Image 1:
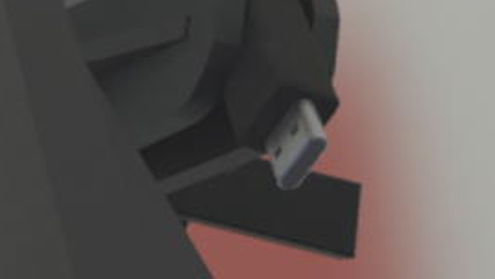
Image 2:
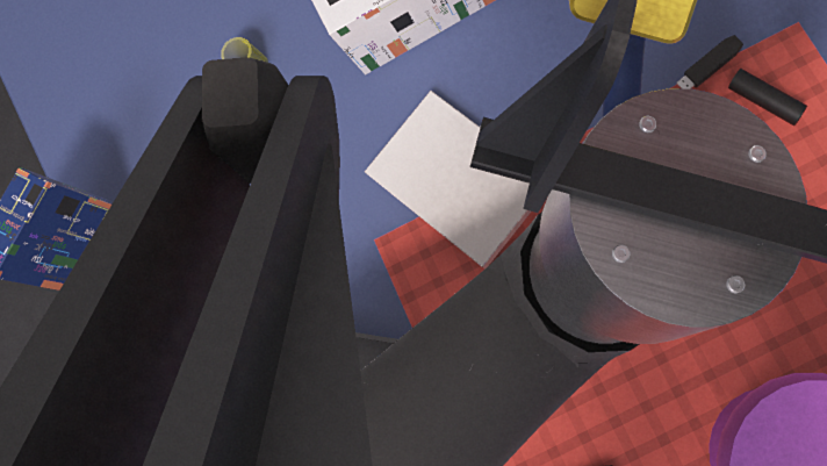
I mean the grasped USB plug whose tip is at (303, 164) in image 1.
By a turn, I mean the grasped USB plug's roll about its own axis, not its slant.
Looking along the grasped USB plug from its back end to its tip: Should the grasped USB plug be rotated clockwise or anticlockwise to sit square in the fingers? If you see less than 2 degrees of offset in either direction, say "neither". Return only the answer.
Clockwise

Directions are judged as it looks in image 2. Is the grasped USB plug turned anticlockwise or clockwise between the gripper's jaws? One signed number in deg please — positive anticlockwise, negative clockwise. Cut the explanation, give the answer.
4.6
